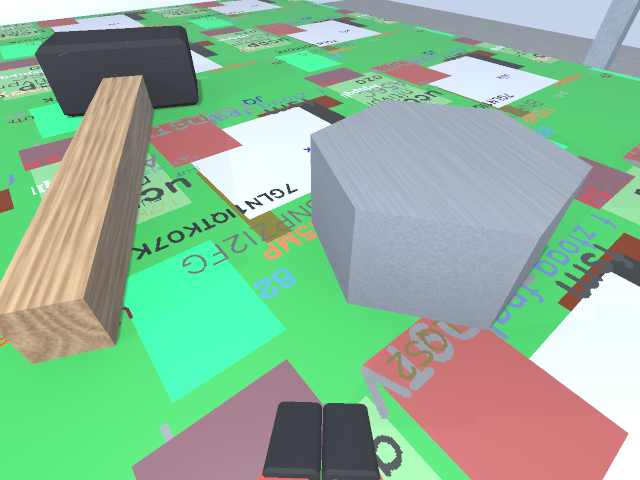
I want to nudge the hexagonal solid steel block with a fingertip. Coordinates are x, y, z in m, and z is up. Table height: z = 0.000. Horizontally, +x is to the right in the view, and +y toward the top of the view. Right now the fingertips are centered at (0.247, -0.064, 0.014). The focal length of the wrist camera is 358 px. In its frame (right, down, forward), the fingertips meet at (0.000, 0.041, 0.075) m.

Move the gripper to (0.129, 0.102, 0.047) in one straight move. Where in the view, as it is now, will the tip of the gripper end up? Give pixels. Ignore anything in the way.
(80, 44)

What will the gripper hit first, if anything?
Nothing
